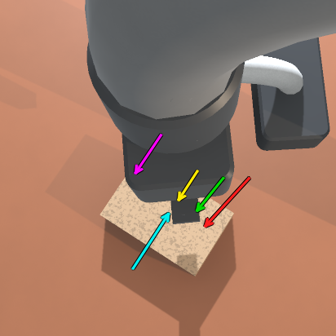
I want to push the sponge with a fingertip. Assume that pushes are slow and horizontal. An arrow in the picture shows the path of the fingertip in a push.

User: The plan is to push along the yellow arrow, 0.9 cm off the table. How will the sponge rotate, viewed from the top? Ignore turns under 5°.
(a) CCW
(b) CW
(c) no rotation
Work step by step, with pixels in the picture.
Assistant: The push goes from (197, 171) to (178, 199).
In the picture, it goes mostly down.
The center of mass is at (167, 215).
The push's line passes through the center of mass.
Pushing down, through the center of mass, slides it with almost no turn.
Answer: c
